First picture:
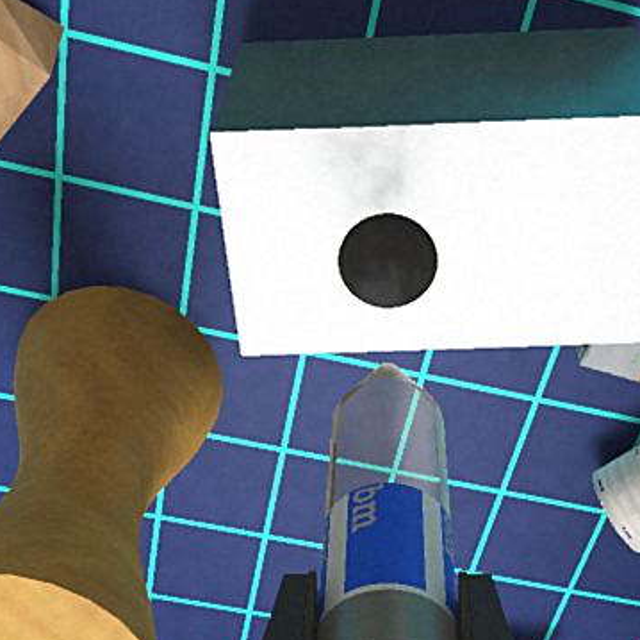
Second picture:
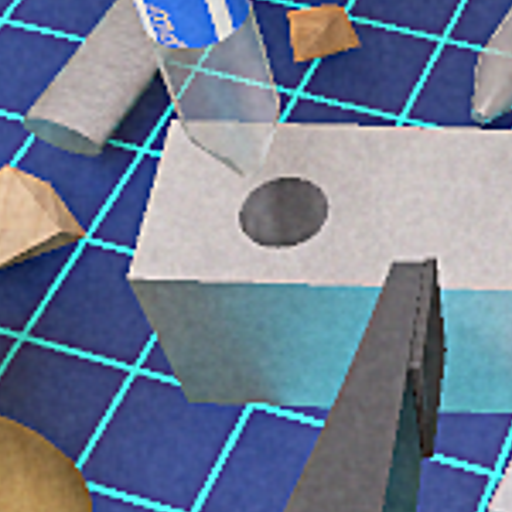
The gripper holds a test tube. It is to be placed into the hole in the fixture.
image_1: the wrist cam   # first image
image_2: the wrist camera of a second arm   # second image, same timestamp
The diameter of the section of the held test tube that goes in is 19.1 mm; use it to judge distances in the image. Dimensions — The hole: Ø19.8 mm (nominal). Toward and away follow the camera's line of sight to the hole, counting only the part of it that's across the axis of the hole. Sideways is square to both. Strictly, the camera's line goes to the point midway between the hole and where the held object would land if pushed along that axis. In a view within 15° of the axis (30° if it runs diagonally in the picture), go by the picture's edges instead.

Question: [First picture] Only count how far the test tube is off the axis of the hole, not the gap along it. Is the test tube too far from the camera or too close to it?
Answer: Too far from the camera, by 9.0 mm.
